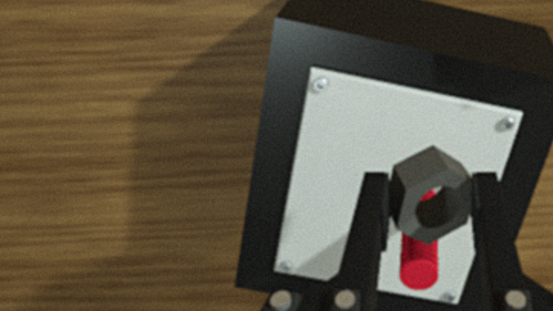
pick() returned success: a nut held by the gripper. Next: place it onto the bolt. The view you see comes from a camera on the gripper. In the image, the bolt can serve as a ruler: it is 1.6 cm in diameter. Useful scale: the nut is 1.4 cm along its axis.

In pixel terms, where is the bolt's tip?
(418,276)
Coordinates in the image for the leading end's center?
(423,181)
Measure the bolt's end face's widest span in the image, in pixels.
37 px
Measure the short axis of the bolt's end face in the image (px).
28 px
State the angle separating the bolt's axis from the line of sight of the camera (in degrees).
46.9°
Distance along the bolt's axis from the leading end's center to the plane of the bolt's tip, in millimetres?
6.0 mm
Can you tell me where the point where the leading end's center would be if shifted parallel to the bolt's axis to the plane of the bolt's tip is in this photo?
(423,170)
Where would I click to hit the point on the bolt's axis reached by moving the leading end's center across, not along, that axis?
(418,289)
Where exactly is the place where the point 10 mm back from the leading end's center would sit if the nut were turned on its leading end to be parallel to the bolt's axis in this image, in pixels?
(422,201)
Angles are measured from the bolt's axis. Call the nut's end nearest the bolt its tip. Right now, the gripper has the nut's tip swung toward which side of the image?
Left
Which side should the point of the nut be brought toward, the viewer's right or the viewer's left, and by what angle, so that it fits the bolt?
The viewer's right, 21.5°
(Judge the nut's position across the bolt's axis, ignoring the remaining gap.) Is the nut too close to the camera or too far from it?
Too close
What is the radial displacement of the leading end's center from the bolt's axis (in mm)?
49.1 mm
